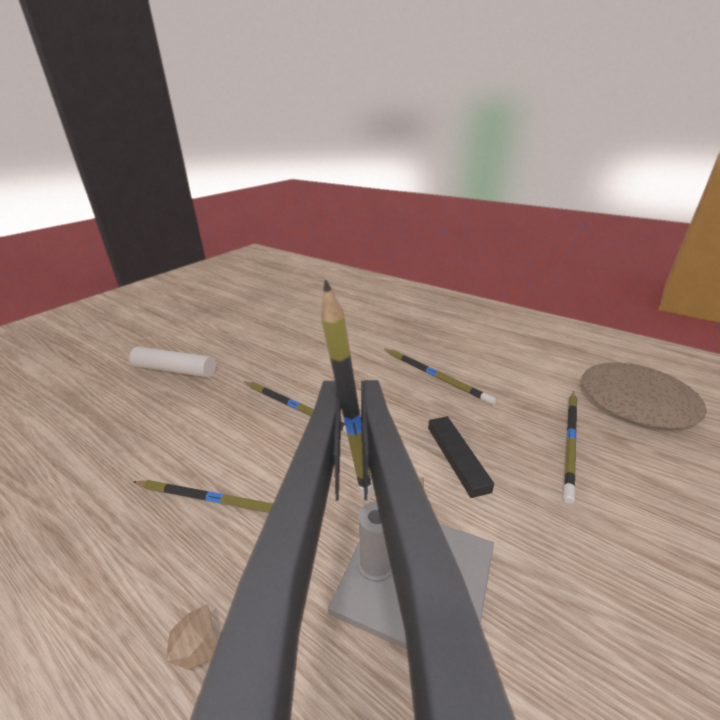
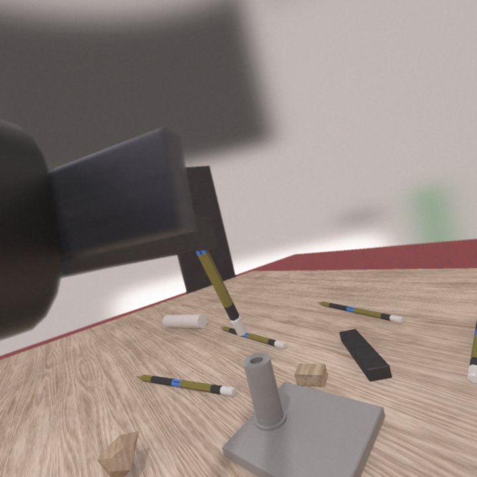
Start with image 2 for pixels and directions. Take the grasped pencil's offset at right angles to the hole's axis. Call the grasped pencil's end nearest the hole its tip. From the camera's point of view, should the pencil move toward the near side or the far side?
Toward the near side.
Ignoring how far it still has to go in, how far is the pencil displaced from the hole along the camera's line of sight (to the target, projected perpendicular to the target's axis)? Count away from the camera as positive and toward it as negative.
+1.3 mm
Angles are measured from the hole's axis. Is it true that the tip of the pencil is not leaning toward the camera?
Yes
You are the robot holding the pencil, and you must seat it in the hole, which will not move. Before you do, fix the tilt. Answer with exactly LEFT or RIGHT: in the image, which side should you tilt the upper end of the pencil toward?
RIGHT
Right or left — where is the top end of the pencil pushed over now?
It is pushed over to the left.
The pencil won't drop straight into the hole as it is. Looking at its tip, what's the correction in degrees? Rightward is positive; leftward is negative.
-11°
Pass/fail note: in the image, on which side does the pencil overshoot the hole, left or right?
Left
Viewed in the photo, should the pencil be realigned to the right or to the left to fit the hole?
Right
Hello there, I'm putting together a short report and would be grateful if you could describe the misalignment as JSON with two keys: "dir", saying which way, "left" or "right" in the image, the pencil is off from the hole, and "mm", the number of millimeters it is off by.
{"dir": "left", "mm": 5.2}
